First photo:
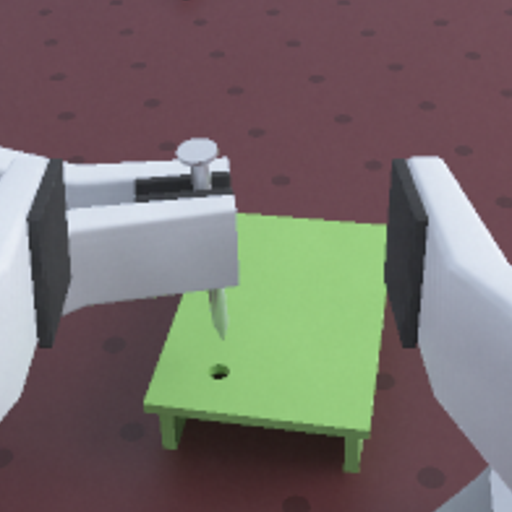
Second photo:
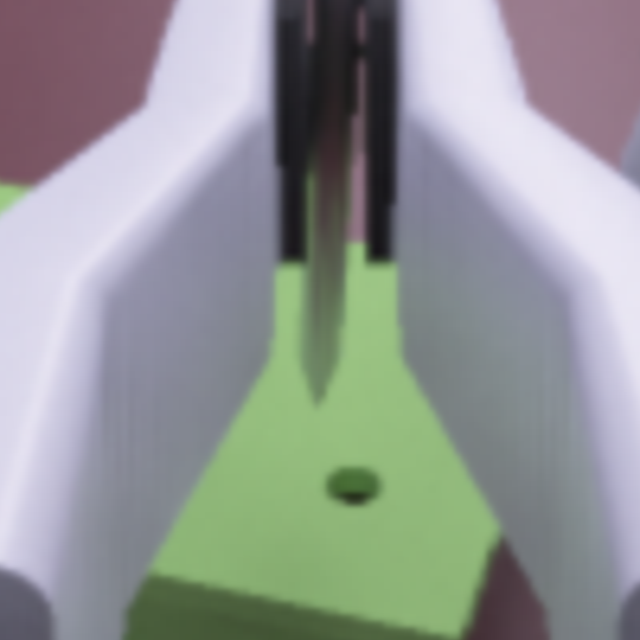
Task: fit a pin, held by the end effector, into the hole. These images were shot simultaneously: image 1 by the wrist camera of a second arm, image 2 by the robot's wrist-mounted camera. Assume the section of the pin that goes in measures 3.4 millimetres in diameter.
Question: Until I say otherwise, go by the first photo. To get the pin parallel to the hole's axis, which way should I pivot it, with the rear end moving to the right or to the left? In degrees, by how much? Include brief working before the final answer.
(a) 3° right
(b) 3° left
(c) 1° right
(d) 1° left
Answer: Bottom at (223, 339)
30 mm back along its center line: (208, 230)
If it were straight, that would be at (216, 224)
The difference has a component of 8.4 px to the left
At about 5.17 px/mm, that's 8.4 / 5.17 = 1.6 mm
Its rear end leans asin(1.6 / 30) = 3° that way, so its bottom points to the right
Answer: a

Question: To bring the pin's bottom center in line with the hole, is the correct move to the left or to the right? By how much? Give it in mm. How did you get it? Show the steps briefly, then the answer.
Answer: Bottom at (223, 339), hole at (218, 371)
Gap along the axis ≈ 6.4 mm
Pushed straight in, it lands at (224, 362)
Its miss has a component of 6.2 px to the right
Scale that way ≈ 4.71 px/mm
Offset = 6.2 / 4.71 = 1.3 mm
Answer: 1.3 mm left

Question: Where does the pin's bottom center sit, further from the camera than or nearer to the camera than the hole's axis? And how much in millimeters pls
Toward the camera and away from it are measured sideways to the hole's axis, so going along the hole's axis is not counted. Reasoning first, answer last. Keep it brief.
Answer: The first photo: bottom at (223, 339), hole at (218, 371)
The second photo: bottom at (316, 405), hole at (353, 485)
Let g be the gap along the axis, d the offset away from the first photo's camera, and s the offset to the right in the first photo
s ≈ 1.3 mm
In the first photo it looks 6.6 mm out along the axis: 0.72 g + 0.69 d = 6.6
In the second photo it looks -2.8 mm across the axis (right is positive): -1.0 d + 0.03 s = -2.8
Solving: g = 6.4 mm, d = 2.8 mm
Answer: 2.8 mm further

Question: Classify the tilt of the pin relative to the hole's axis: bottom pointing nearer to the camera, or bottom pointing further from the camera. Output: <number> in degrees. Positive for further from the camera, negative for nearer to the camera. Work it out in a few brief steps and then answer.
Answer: If it were straight, the pin would be seen about 48° from end-on
It's seen about 45° from end-on
Its rear end leans 48 - 45 = 3° nearer to the camera, so its bottom points further from the camera
Answer: 3

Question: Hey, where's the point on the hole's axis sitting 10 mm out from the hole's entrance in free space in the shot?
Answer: (216, 336)

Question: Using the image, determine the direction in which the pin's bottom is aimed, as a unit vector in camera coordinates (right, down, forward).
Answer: [0.09, 0.80, 0.60]

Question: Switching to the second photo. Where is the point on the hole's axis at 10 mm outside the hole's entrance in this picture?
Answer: (354, 379)

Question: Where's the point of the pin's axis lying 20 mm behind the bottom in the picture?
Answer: (328, 188)

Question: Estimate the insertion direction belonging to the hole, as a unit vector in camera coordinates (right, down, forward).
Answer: [0.00, 0.91, 0.42]

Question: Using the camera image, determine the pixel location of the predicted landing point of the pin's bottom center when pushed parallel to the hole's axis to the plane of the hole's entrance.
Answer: (317, 473)

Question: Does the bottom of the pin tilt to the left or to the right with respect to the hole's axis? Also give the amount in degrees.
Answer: 3° left
